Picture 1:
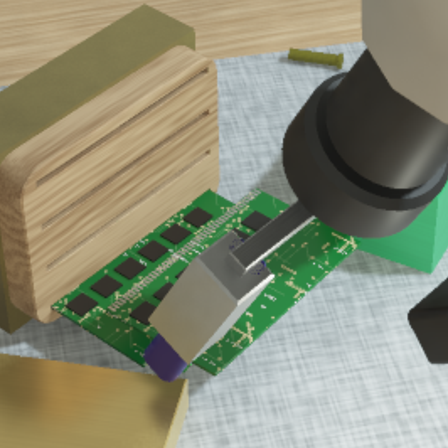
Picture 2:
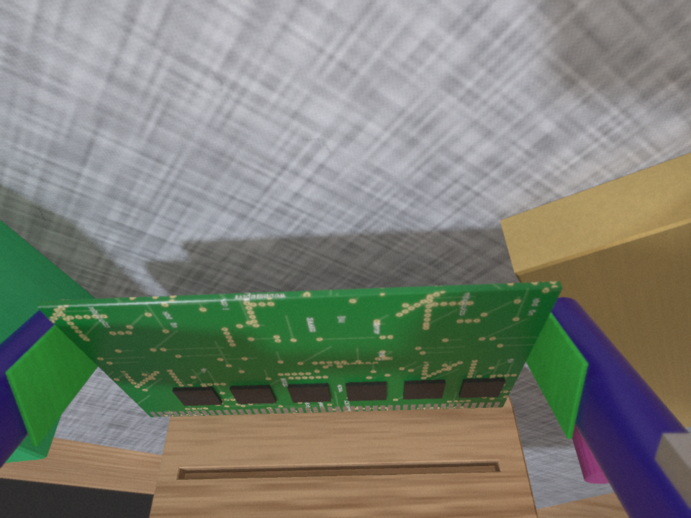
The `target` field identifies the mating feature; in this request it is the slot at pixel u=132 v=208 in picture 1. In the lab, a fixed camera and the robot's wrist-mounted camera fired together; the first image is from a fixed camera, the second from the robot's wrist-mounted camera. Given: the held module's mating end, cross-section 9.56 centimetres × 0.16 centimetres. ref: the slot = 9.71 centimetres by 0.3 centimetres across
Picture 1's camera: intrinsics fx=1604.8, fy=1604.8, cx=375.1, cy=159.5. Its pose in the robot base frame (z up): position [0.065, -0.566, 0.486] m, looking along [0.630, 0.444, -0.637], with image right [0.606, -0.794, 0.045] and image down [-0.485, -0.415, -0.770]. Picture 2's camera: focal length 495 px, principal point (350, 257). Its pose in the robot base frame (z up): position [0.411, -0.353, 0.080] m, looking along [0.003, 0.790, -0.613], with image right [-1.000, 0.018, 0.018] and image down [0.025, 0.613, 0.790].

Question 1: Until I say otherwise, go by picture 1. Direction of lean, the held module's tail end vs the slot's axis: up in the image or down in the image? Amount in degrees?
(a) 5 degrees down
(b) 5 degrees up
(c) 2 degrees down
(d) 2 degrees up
d
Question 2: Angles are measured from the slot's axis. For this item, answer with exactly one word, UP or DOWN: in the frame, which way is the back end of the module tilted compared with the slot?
UP
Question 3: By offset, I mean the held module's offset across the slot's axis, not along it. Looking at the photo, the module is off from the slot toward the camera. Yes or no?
No
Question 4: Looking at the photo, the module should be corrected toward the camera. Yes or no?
Yes
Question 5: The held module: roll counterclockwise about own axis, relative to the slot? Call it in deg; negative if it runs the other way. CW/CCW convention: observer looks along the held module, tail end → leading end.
-1
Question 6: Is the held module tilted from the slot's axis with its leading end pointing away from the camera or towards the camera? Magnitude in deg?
towards, 1 degree
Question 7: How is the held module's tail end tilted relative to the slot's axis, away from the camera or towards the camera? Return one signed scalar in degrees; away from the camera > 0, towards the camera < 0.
1
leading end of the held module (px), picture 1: (183, 246)
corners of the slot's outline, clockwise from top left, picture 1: (48, 265), (208, 150), (208, 155), (49, 270)
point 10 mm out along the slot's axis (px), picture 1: (149, 218)
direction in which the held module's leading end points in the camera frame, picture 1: [-0.82, -0.40, 0.42]
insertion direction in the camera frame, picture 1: [-0.79, -0.41, 0.44]
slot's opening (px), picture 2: (338, 469)
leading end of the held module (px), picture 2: (324, 409)
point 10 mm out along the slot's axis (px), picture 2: (337, 459)
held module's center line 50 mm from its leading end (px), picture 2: (299, 313)
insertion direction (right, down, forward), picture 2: [0.02, 0.61, 0.79]
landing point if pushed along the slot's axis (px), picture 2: (329, 440)
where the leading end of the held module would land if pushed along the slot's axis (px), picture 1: (138, 220)
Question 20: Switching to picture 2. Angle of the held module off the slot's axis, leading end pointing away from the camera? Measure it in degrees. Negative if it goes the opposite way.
0
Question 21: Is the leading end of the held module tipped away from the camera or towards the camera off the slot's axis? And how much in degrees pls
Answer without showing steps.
0 degrees
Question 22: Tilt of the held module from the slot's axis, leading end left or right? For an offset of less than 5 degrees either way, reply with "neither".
neither
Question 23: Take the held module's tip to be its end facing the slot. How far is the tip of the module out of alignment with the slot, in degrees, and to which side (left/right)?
2 degrees, right
